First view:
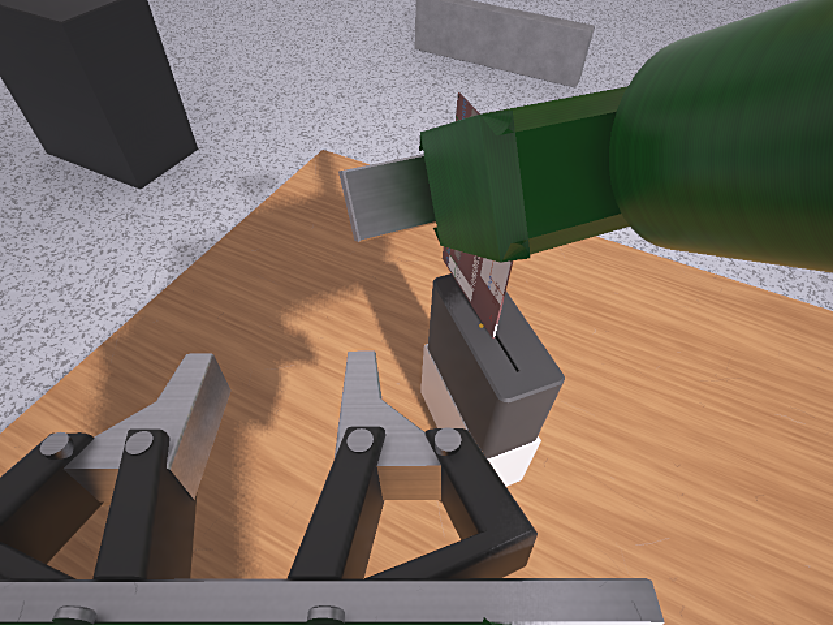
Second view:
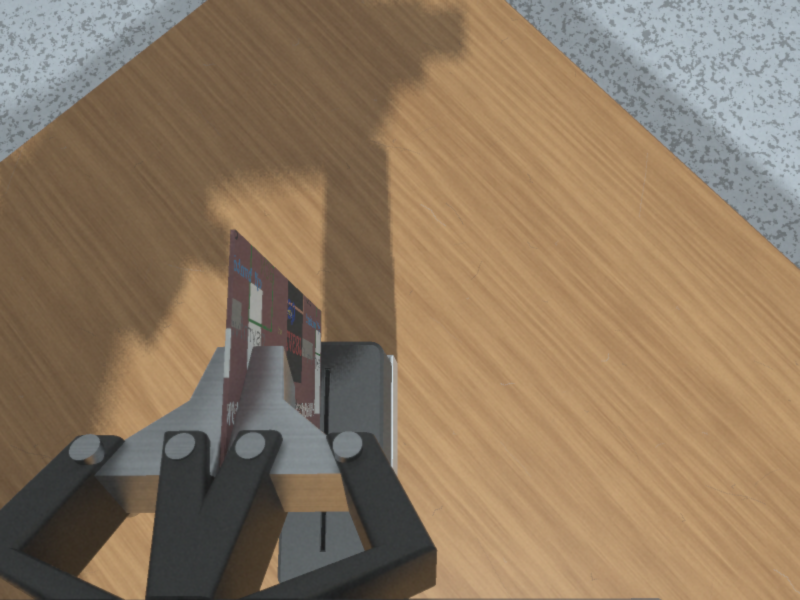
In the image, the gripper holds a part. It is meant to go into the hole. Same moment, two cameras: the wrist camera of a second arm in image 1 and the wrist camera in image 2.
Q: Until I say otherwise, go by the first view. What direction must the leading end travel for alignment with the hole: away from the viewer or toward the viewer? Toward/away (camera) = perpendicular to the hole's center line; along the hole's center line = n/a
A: Toward
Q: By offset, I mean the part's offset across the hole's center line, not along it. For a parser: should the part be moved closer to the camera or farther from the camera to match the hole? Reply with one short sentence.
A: It should be moved closer to the camera.
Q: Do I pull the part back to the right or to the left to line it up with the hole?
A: right
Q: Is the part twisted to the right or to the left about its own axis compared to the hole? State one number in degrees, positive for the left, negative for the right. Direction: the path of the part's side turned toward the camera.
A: -1
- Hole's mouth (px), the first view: [488, 323]
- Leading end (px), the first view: [466, 296]
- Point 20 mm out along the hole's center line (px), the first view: [495, 294]
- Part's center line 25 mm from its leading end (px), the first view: [472, 257]
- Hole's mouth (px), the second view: [324, 457]
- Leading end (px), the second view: [319, 395]
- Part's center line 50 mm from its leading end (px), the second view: [279, 392]
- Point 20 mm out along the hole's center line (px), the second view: [312, 463]
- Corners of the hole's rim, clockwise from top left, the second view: [325, 372], [329, 372], [324, 547], [320, 547]
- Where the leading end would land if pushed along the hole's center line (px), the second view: [319, 395]
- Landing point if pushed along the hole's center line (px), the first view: [466, 296]
